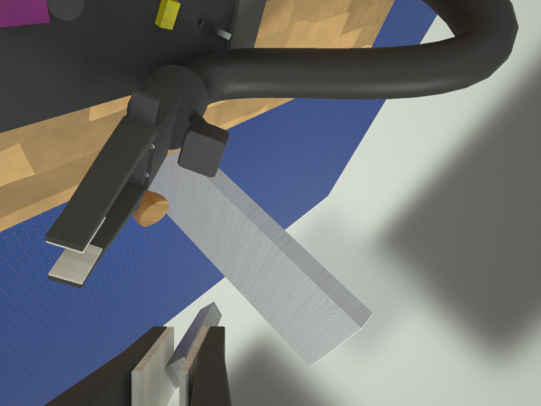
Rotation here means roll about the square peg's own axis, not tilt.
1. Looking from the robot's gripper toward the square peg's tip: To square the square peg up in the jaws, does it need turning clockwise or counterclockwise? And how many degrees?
30° clockwise

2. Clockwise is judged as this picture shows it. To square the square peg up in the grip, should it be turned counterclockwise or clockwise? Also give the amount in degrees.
30° clockwise

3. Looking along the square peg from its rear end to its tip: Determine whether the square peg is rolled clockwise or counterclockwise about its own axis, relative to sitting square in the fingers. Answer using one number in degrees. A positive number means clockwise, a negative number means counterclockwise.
-30
